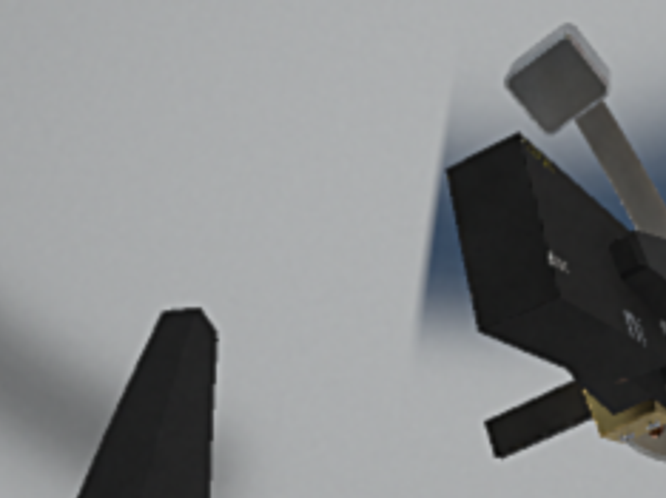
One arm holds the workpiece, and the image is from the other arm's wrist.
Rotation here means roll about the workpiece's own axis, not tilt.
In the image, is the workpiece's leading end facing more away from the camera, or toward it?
toward

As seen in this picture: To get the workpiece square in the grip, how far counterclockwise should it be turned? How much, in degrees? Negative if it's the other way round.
5

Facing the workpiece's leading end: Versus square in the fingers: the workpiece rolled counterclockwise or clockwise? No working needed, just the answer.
clockwise
